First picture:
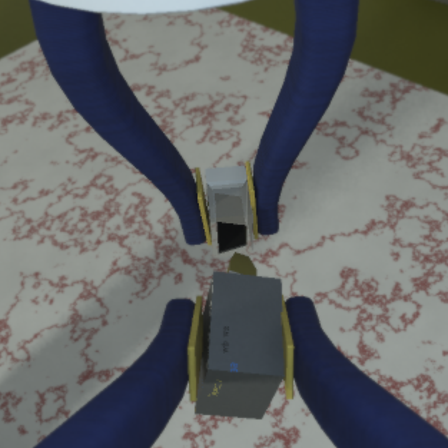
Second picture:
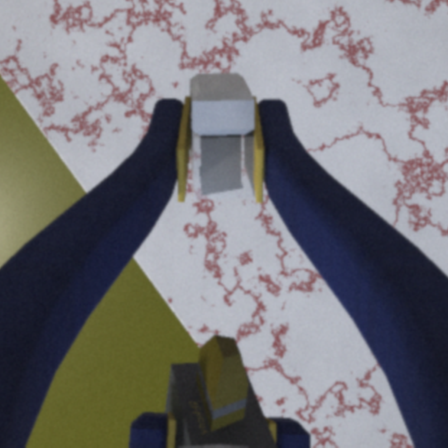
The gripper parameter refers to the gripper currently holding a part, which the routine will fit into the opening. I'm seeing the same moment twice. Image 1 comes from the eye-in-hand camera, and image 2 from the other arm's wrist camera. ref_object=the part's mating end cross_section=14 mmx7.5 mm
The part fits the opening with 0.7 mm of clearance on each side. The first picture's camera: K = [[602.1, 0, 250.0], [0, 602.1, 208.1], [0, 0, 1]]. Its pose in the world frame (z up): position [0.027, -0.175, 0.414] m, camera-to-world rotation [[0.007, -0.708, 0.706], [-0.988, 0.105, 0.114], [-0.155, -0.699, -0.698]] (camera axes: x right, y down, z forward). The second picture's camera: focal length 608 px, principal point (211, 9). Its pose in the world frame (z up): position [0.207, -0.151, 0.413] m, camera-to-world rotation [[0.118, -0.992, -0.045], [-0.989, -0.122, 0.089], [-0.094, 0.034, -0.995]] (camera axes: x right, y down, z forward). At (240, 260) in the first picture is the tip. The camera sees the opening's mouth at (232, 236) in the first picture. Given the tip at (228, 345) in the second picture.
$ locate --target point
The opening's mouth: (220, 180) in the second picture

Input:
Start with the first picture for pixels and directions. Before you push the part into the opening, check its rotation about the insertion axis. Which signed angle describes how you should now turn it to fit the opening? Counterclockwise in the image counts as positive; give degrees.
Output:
+11°
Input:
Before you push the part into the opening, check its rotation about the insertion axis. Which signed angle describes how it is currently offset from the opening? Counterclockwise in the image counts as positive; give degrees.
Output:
-11°
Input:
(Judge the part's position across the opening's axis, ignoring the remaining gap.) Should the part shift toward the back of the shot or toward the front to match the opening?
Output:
Toward the back
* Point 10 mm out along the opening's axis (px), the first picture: (235, 261)
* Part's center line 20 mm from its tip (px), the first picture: (238, 325)
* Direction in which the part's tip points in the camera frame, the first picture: [0.01, -0.76, 0.65]
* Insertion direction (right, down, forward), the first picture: [-0.12, -0.75, 0.65]
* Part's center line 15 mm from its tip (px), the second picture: (219, 411)
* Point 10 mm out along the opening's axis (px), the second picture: (220, 220)
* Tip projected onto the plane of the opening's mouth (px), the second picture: (227, 224)
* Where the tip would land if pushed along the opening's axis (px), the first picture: (230, 190)
